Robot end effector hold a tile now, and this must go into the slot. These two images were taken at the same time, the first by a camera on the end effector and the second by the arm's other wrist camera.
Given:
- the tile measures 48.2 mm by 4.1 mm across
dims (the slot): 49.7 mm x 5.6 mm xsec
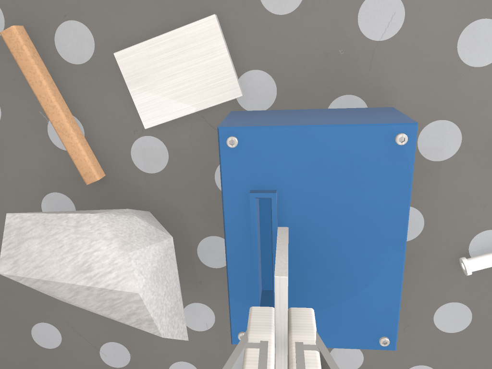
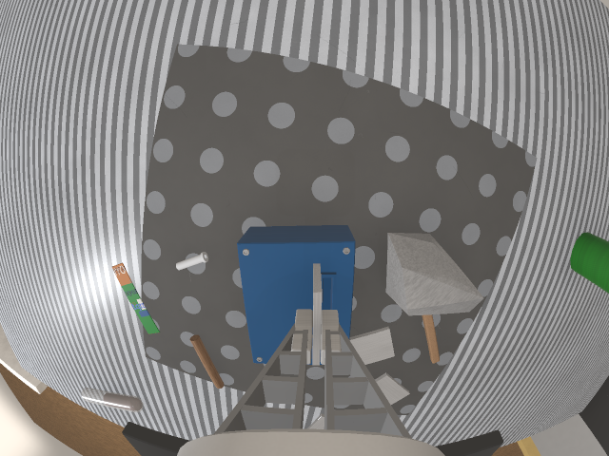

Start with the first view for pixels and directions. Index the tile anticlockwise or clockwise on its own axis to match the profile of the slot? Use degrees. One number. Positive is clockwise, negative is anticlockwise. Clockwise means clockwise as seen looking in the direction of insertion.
-1
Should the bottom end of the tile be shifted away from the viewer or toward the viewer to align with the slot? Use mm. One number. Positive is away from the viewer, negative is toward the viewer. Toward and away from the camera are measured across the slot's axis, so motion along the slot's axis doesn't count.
-10.1
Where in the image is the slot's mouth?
(264, 256)
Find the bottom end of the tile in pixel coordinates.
(283, 280)
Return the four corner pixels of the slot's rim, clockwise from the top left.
(255, 198), (270, 198), (273, 309), (259, 309)
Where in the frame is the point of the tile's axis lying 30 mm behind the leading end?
(281, 330)
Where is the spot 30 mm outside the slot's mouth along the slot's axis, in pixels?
(259, 301)
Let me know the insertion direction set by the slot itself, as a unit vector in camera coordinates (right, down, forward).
[0.10, -0.33, 0.94]
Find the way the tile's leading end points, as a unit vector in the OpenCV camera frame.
[0.10, -0.33, 0.94]
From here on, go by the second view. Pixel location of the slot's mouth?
(327, 312)
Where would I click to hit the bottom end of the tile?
(316, 298)
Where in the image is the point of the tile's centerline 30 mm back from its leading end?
(316, 326)
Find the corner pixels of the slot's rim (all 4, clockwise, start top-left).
(323, 278), (332, 277), (330, 341), (322, 341)
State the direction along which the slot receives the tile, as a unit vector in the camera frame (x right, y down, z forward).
[0.06, -0.28, 0.96]
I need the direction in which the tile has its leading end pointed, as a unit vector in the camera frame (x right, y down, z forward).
[0.06, -0.28, 0.96]
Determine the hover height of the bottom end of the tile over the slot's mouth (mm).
0.2 mm
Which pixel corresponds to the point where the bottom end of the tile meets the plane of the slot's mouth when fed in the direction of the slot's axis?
(316, 298)
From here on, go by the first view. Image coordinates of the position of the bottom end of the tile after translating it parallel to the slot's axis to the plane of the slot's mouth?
(283, 280)
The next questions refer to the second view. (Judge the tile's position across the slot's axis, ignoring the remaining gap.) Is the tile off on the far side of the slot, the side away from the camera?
No
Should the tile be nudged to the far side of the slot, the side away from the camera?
Yes
